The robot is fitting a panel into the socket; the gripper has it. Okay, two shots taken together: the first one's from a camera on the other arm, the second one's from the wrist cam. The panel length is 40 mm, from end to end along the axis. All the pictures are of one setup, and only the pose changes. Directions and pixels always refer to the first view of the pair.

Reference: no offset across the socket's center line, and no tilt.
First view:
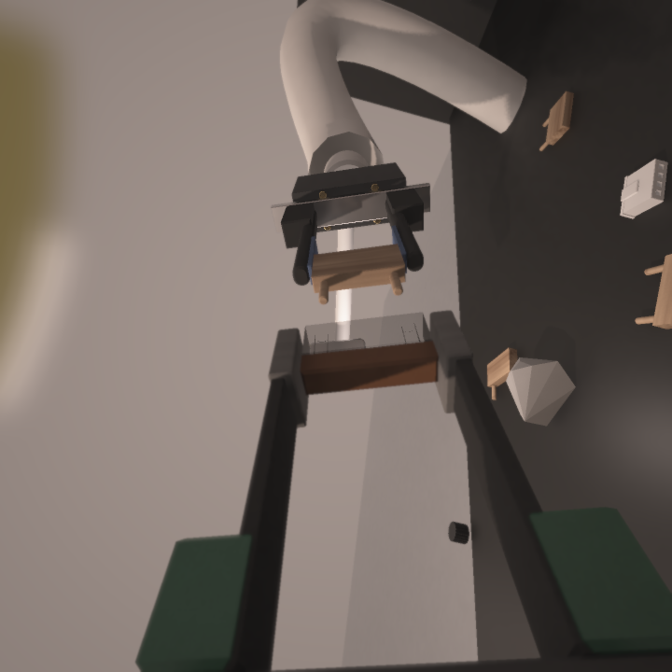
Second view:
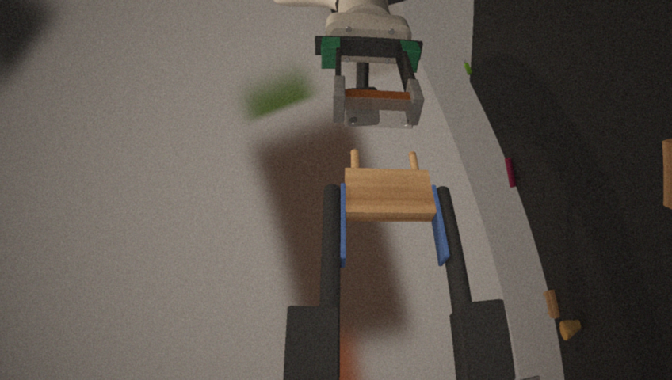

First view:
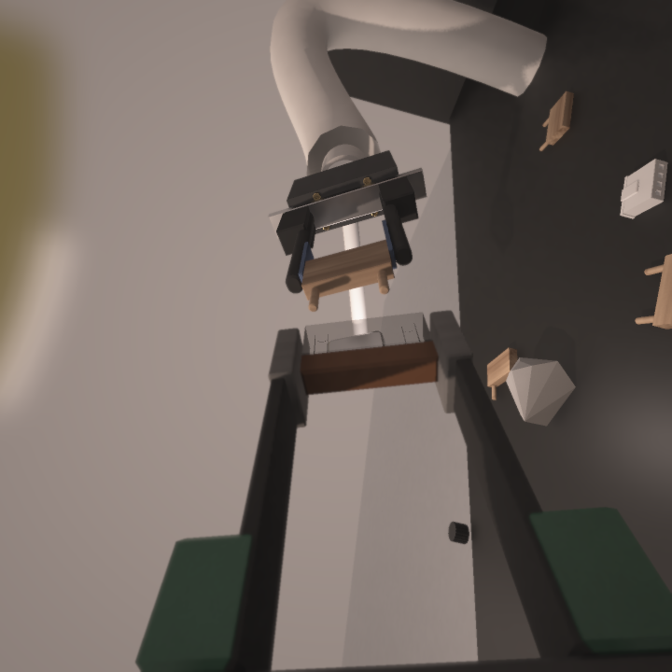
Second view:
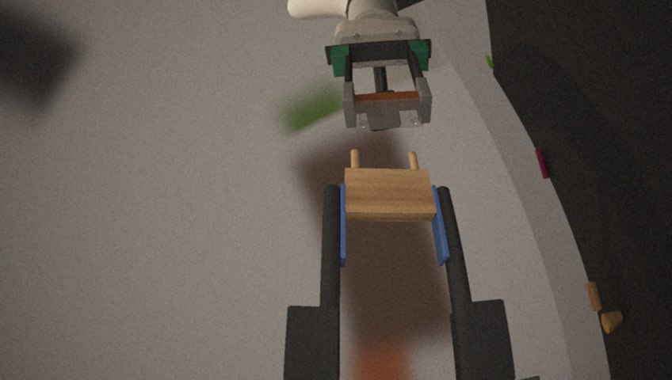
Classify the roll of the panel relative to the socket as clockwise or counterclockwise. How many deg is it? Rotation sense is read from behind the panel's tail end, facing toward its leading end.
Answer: 9 degrees clockwise

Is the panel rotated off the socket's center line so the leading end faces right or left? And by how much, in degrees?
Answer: 1 degree left
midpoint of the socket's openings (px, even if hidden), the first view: [364, 330]
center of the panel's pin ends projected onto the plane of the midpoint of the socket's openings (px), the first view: [350, 336]
